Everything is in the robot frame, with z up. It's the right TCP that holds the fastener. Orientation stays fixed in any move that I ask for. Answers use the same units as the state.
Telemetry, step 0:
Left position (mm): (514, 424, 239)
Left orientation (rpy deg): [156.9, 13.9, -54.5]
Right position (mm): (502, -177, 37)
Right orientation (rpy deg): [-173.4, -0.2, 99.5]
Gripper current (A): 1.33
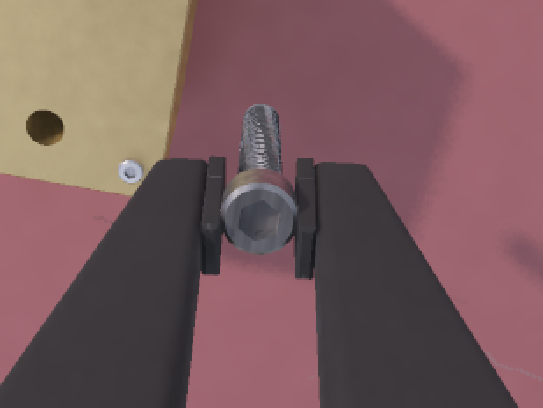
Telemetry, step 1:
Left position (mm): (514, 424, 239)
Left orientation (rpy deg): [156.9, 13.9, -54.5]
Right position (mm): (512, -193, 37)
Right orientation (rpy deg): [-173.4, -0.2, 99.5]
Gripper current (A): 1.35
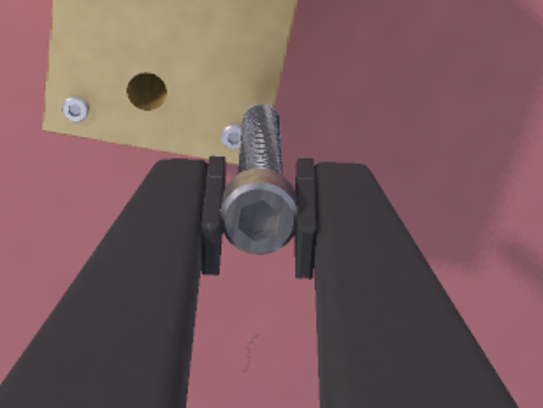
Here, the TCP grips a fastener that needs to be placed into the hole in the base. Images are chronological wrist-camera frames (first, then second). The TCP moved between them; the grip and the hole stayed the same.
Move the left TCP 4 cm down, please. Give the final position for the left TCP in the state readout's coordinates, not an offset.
(514, 424, 199)
